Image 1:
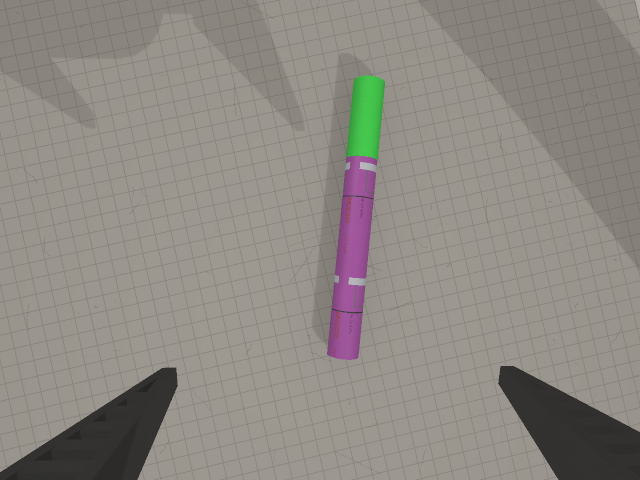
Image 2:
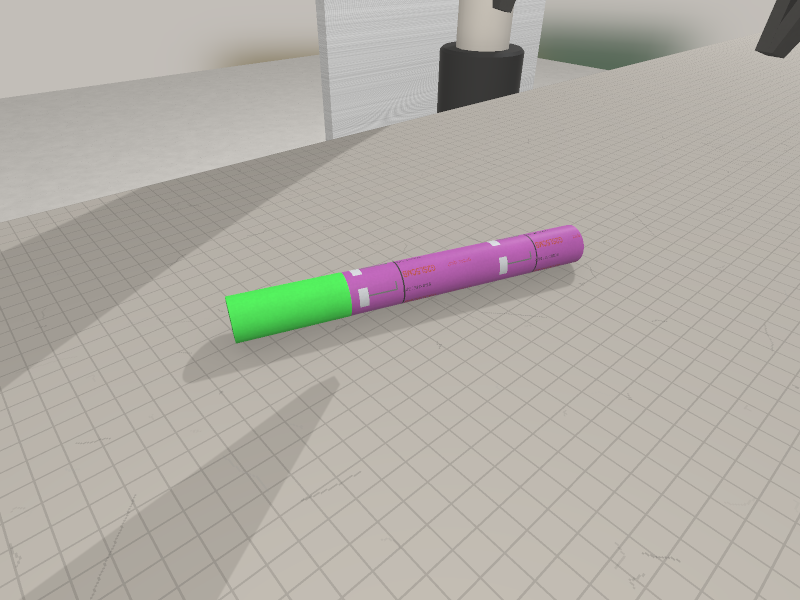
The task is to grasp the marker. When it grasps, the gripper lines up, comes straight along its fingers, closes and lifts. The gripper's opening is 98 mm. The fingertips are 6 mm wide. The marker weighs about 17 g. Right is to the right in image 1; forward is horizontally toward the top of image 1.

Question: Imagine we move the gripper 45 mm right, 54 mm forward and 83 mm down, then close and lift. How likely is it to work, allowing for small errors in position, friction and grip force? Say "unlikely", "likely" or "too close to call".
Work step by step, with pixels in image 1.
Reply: Open fingertips: [319, 218] and [508, 219]
Their height above the table: 8 mm
Way in: clear.
The fingers overlap it by 9 mm from their tips.
Width at the pads: 15 mm
Once gripped, the pads press on it head-on.
Weight: about 17 g
Center of mass: [356, 217]
The pads can hold that.
Answer: likely

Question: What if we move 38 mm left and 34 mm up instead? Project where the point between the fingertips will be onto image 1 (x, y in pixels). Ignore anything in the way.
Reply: [177, 426]
